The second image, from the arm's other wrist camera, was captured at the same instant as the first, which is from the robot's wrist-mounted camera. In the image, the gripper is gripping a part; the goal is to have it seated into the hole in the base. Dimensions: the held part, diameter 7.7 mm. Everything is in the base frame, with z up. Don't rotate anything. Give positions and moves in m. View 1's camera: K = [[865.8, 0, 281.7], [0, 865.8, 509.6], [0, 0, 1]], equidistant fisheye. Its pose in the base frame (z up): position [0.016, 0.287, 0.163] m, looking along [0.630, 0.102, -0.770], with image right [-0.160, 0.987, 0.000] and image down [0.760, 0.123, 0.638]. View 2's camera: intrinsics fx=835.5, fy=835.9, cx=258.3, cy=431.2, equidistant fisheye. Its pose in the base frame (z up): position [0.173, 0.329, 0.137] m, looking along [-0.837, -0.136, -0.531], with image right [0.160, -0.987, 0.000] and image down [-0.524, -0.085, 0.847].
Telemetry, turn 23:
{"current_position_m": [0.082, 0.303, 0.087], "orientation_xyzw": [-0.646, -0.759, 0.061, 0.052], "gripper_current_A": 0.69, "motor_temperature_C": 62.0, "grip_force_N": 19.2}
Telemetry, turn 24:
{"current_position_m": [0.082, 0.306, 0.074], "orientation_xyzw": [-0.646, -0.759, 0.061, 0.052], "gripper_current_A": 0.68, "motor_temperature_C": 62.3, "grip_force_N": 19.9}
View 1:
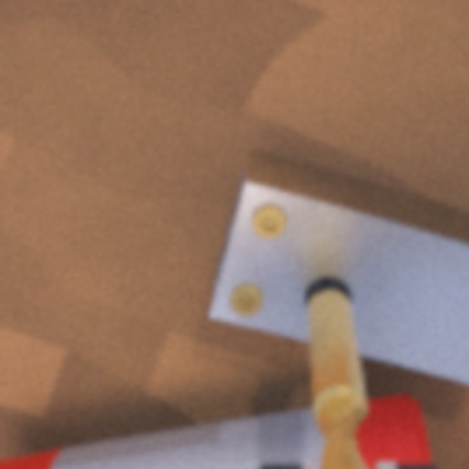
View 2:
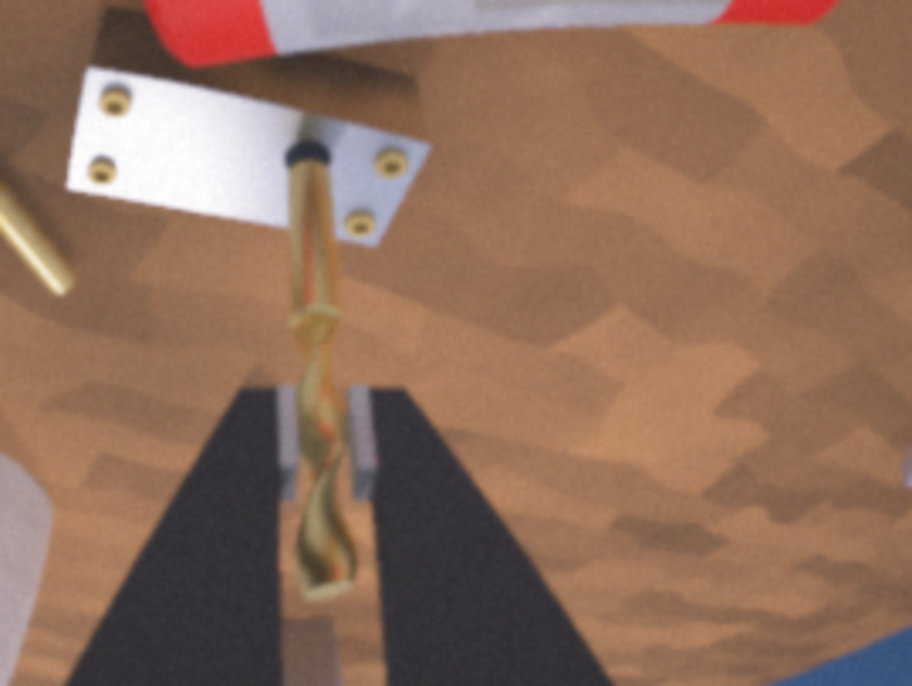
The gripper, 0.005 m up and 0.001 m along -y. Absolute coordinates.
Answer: [0.082, 0.305, 0.079]

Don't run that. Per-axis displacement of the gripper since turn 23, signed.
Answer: [0.000, 0.003, -0.013]

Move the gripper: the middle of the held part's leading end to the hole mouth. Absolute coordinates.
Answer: [0.082, 0.306, 0.069]

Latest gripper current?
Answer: 0.68 A
